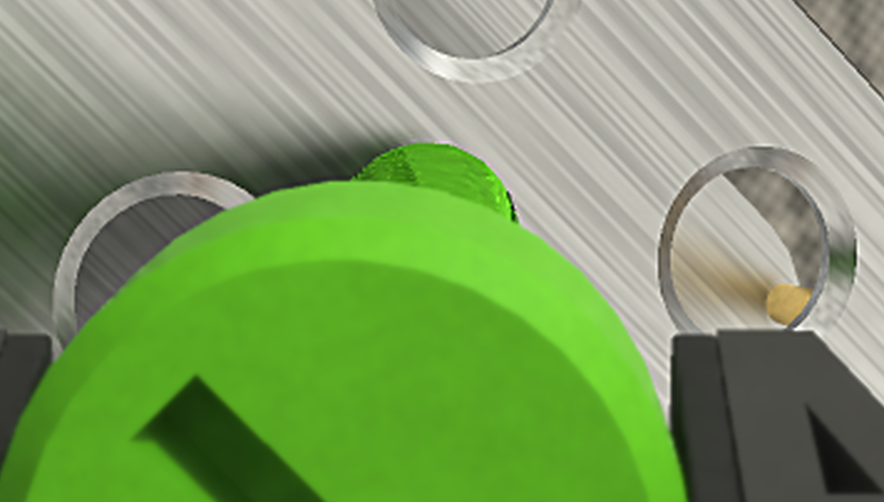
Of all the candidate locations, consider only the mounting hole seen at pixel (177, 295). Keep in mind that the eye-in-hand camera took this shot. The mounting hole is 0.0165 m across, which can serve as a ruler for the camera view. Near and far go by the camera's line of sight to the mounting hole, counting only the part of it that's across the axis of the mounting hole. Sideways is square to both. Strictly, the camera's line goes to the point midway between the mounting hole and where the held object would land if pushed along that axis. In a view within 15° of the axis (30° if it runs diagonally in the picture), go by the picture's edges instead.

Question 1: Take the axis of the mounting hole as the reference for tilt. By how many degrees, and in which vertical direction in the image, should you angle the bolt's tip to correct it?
11° down
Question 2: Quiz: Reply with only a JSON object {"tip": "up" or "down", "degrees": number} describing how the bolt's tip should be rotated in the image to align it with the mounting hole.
{"tip": "down", "degrees": 11}
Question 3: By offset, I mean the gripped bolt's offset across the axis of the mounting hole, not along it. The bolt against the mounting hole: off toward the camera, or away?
away
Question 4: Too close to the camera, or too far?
Too far.
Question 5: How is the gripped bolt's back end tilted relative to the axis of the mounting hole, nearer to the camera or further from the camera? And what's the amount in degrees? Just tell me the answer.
Nearer, 19°
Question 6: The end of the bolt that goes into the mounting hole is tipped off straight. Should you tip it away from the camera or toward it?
toward
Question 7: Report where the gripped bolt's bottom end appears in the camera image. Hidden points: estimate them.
(427,232)
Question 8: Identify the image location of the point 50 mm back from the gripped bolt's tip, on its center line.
(396,351)
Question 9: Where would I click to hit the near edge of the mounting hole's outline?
(86,259)
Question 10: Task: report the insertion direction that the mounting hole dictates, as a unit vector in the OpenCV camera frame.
[-0.37, 0.02, 0.93]
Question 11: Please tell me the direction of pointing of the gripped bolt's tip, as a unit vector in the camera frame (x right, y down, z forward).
[0.00, -0.02, 1.00]
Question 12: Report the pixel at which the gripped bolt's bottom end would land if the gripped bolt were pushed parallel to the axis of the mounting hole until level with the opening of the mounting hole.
(416,229)
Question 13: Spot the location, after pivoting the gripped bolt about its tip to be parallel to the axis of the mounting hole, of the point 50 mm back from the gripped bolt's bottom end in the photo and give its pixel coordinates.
(685,313)
